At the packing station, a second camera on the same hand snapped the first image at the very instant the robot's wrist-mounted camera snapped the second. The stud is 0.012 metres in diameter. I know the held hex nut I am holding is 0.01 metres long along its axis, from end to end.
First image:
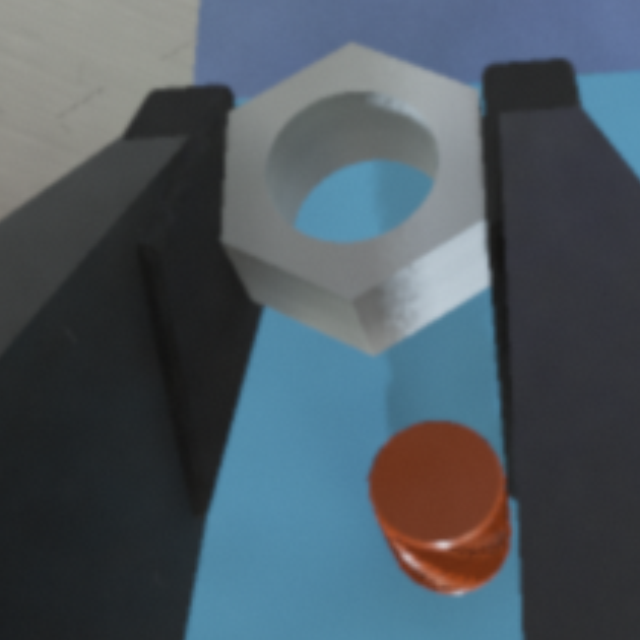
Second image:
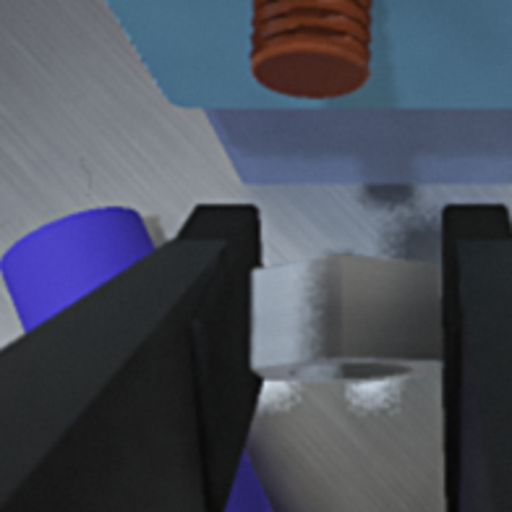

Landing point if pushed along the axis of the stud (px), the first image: (395,312)

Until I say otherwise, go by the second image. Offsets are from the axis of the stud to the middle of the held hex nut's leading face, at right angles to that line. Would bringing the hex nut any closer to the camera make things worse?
No

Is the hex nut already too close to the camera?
No
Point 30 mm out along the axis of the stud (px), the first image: (396,348)
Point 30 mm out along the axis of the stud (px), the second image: (298,386)
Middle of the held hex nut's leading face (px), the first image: (373,230)
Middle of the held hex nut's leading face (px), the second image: (349,276)

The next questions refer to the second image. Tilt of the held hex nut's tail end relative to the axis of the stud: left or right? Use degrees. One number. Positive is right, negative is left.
+2

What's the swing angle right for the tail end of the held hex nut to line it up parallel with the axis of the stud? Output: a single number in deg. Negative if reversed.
-2
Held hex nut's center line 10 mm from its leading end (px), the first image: (351,165)
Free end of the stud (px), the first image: (435,481)
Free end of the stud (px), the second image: (309,76)
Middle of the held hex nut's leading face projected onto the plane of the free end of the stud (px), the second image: (352,137)

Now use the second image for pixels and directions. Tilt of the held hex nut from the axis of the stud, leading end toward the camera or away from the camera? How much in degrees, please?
Toward, 1 deg
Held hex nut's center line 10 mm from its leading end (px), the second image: (351,369)

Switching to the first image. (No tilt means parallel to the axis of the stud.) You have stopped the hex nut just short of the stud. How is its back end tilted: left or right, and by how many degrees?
Left, 2°

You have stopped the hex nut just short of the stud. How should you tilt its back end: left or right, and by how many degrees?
Right, 2°
